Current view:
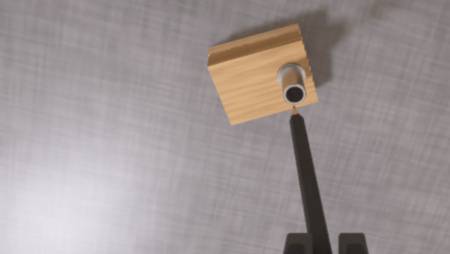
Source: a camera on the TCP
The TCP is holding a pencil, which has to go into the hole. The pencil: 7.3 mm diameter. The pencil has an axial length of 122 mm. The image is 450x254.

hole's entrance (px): (294, 94)
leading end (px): (293, 106)
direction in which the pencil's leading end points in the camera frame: [-0.14, -0.56, 0.82]
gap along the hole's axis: 11.9 mm
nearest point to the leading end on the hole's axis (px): (296, 105)
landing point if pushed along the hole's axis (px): (292, 95)
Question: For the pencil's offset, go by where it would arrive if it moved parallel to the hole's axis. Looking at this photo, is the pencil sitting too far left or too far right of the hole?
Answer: It's sitting too far left.
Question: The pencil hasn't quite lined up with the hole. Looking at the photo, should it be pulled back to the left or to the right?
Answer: It should be pulled back to the right.
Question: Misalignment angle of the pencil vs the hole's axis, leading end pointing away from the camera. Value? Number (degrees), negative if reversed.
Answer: 0
